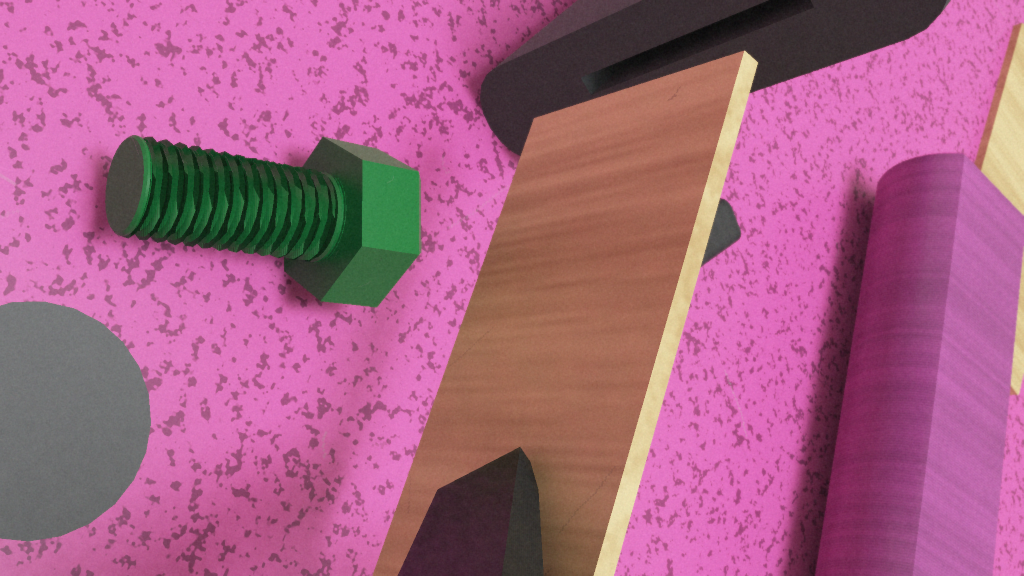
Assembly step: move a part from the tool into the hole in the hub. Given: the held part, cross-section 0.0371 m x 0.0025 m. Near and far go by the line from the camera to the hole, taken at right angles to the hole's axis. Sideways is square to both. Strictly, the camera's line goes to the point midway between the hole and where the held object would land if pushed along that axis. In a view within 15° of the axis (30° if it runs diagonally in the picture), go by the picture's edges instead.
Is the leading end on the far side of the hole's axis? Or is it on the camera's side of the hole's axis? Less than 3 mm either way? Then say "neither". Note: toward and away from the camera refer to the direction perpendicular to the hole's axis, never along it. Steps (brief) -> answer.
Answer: Leading end at (635, 91), hole at (686, 45)
Gap along the axis ≈ 12.1 mm
Pushed straight in, it lands at (680, 48)
Its miss has a component of 6.4 px away from the camera
Scale that way ≈ 6.17 px/mm
Offset = 6.4 / 6.17 = 1.0 mm
So: neither
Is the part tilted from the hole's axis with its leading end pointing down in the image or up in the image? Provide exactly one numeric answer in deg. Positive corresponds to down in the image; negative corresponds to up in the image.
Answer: -24
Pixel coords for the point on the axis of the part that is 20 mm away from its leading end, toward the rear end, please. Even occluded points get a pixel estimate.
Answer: (590, 232)
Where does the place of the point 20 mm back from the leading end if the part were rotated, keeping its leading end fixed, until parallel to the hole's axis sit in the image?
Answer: (549, 174)
